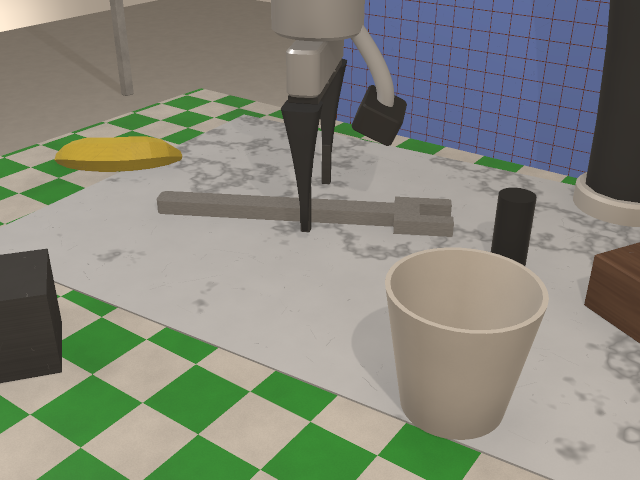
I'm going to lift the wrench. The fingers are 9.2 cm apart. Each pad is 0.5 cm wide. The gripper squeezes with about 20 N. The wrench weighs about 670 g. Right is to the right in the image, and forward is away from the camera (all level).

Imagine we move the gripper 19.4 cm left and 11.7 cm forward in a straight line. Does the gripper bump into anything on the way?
Yes
